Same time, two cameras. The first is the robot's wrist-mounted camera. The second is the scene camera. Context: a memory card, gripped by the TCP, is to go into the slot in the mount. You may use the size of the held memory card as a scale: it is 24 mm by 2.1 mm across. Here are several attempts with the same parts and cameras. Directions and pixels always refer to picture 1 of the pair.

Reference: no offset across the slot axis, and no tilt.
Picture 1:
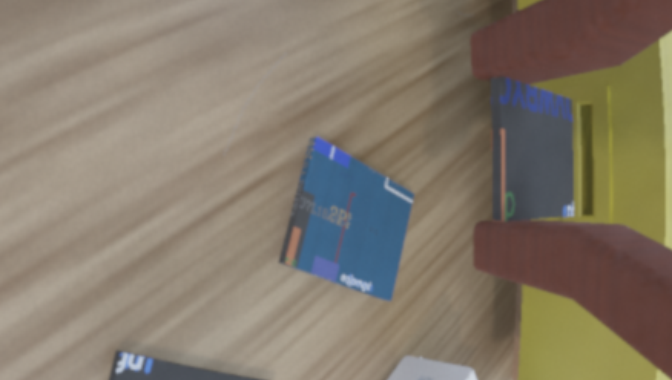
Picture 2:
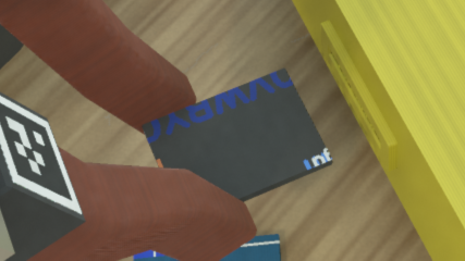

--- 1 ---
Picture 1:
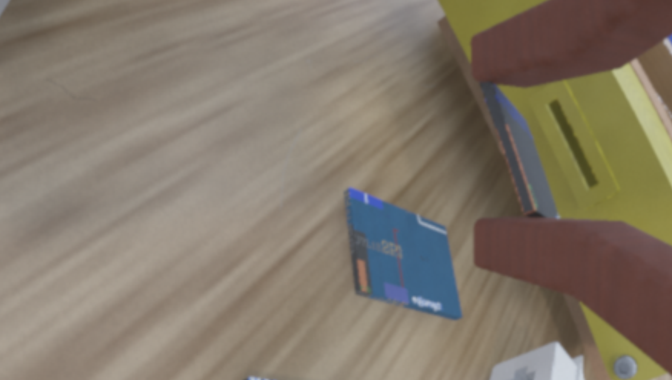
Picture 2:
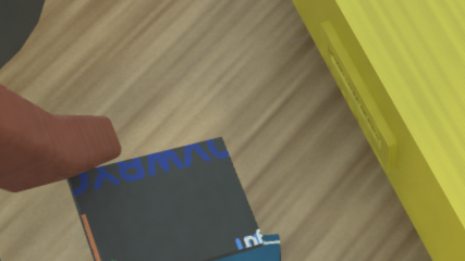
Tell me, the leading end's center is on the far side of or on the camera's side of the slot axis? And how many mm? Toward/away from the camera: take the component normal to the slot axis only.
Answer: Camera's side, 5 mm
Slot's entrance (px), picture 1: [572, 142]
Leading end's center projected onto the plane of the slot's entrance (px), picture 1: [586, 178]

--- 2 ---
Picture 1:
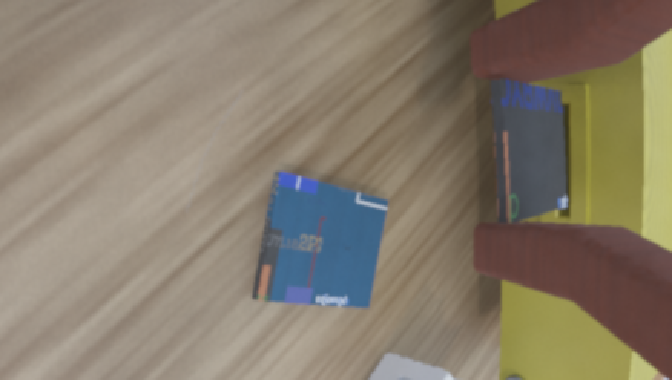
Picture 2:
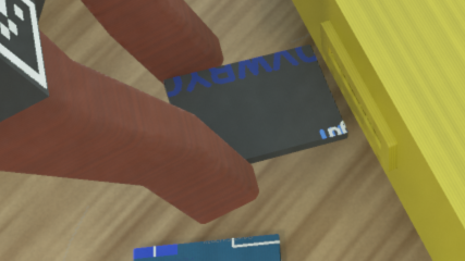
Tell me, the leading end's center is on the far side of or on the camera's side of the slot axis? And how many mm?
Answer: Camera's side, 2 mm
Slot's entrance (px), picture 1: [563, 160]
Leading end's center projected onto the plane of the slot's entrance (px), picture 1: [568, 147]
